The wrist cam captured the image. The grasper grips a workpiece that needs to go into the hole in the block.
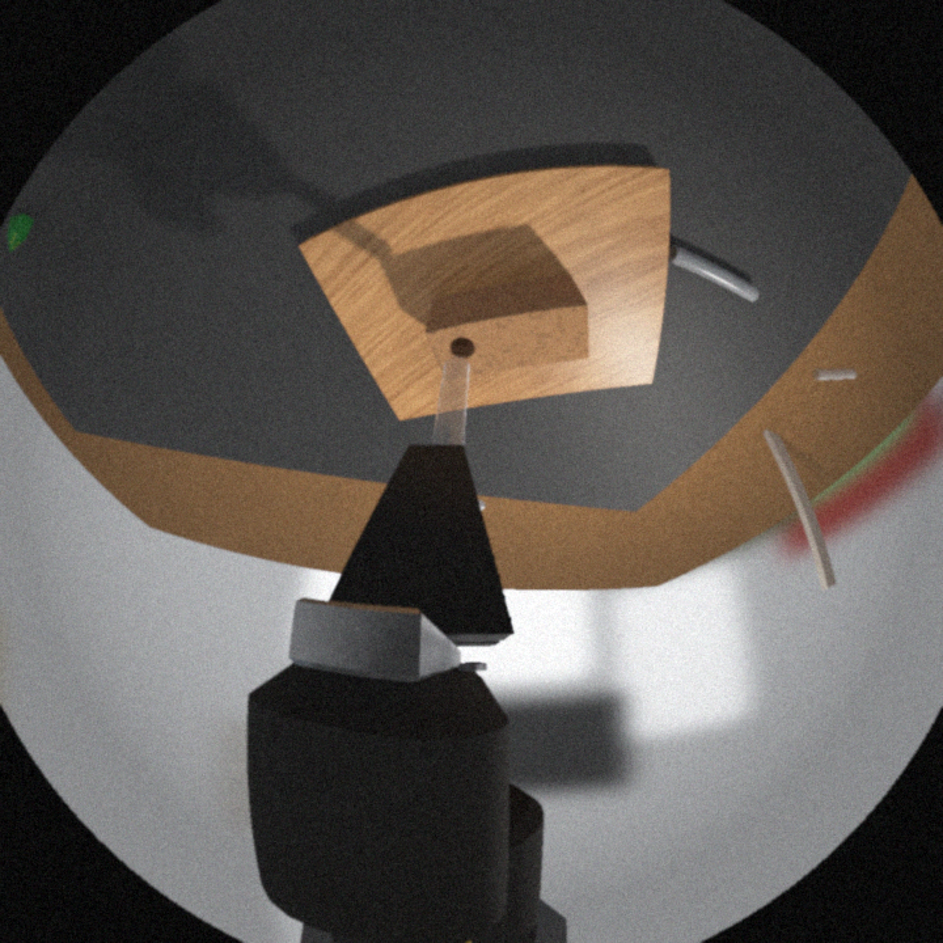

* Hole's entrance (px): (461, 348)
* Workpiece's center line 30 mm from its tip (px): (450, 423)
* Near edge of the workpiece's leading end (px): (457, 356)
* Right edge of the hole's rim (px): (474, 349)
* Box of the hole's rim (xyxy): [449, 338, 474, 357]
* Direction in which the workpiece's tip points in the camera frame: [0.04, -0.81, 0.58]
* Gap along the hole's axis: 14 mm
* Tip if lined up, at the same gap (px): (460, 369)
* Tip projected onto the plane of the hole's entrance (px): (458, 344)
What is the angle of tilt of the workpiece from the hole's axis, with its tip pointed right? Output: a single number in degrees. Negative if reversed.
2
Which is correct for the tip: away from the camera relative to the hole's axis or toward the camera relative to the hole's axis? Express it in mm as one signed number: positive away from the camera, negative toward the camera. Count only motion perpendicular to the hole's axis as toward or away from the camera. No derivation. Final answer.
-2
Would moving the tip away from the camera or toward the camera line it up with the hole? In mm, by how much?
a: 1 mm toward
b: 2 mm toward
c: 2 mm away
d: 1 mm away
c
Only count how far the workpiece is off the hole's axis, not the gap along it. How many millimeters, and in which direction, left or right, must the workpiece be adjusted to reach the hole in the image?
1 mm, right
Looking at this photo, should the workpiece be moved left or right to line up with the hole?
It should be moved right.
